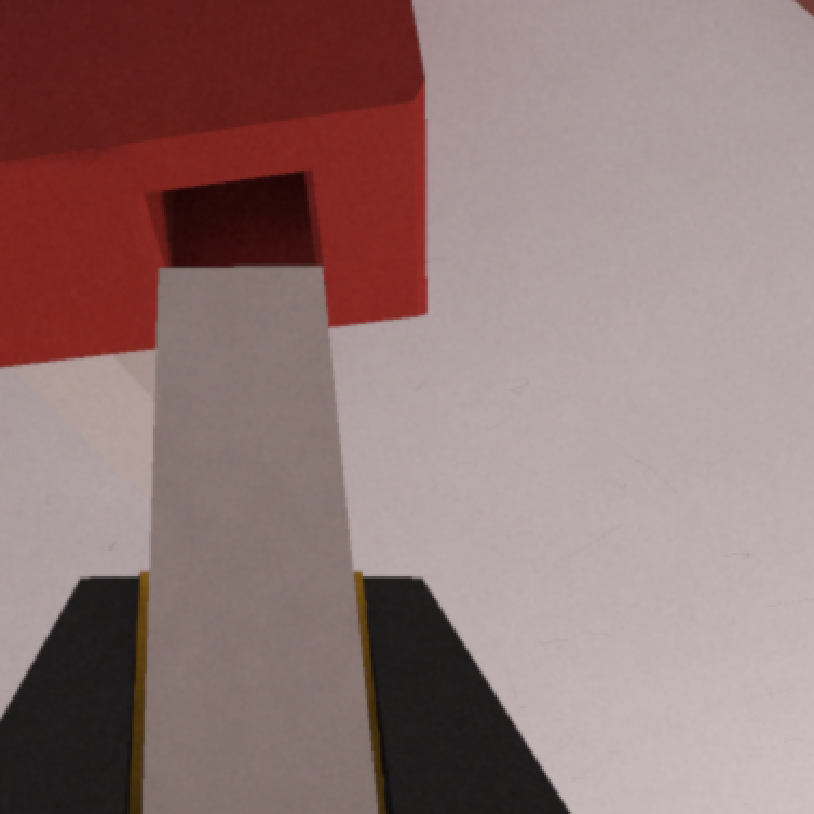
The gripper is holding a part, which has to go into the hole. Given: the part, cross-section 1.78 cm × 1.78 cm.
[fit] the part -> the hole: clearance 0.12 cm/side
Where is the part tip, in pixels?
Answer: [239, 325]

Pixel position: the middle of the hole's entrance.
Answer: [235, 244]

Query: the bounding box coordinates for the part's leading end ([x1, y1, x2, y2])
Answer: [158, 264, 322, 380]

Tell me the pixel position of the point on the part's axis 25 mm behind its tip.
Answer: [244, 494]

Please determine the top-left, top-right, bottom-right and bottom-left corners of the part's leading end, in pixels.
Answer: [158, 265], [322, 264], [311, 379], [164, 380]

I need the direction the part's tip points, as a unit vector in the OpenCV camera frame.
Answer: [-0.01, -0.79, 0.61]

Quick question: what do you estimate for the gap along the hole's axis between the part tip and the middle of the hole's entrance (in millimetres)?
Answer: 21.5 mm

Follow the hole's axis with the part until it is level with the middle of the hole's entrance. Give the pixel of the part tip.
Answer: [233, 191]

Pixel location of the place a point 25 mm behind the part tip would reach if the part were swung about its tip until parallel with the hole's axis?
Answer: [247, 512]

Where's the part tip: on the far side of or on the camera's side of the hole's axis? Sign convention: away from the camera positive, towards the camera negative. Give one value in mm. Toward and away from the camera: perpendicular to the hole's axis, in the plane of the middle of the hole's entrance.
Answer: -9.5

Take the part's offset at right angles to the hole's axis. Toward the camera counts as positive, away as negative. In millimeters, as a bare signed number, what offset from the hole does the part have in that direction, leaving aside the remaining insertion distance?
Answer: 9.5

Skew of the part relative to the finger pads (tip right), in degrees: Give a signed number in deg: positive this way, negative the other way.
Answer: -1

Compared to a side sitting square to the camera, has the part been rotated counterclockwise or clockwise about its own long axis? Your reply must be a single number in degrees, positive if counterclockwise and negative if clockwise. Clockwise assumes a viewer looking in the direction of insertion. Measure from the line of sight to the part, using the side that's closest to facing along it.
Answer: -2

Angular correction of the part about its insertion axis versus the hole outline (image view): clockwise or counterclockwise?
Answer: counterclockwise

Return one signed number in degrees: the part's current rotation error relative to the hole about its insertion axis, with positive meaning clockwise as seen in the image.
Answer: 9

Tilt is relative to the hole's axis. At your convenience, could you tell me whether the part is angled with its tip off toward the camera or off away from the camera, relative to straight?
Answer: Away

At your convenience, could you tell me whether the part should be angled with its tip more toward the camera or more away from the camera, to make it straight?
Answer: Toward

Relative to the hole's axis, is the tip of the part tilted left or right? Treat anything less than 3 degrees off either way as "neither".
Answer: neither
